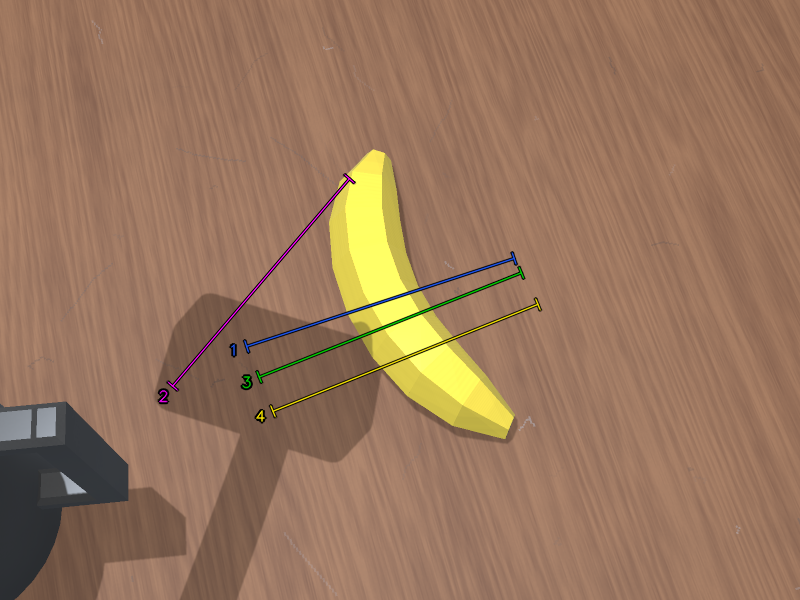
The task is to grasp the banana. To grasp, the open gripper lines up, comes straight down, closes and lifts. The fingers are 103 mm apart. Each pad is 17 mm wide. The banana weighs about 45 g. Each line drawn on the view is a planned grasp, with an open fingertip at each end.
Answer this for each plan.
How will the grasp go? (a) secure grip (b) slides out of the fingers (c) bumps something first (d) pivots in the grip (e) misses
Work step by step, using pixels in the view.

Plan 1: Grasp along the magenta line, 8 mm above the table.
Open fingertips: [172, 386] and [349, 178]
Way in: a finger hits the banana at [366, 175].
Answer: c
